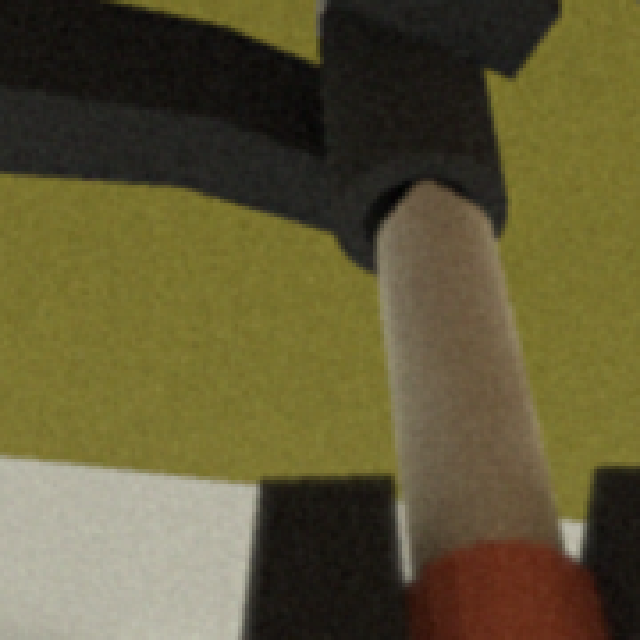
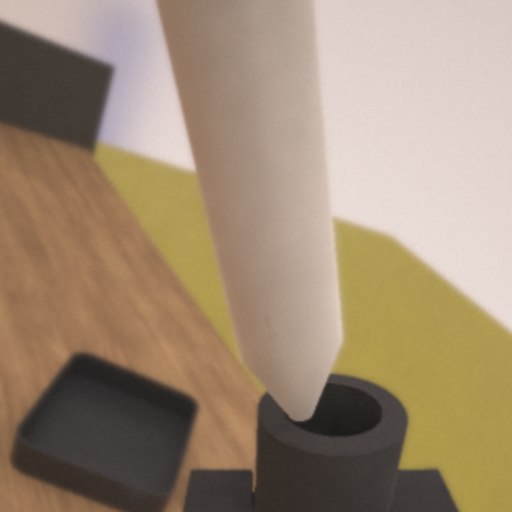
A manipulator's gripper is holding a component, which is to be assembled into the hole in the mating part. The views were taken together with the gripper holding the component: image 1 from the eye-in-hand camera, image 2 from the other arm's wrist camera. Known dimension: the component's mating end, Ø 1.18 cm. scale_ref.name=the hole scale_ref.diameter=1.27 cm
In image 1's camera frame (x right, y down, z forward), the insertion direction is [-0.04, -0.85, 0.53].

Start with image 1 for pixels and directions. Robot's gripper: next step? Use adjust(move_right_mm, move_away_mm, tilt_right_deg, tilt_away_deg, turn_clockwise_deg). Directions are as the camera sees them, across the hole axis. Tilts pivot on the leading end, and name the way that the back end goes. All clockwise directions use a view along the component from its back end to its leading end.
adjust(-0.9, 4.5, -1, 14, 0)
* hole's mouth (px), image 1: [421, 222]
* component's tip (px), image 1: [425, 193]
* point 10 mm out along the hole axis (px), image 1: [430, 290]
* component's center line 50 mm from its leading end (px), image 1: [480, 518]
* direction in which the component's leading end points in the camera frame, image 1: [-0.01, -0.70, 0.72]
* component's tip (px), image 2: [301, 413]
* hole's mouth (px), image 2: [332, 408]
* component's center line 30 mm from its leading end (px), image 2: [261, 162]
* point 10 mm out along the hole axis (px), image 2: [341, 336]
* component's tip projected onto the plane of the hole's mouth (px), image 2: [300, 416]
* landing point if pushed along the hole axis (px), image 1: [425, 190]
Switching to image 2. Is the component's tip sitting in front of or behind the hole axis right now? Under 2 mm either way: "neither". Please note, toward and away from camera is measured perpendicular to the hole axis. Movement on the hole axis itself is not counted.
in front
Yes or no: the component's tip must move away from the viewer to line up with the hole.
yes
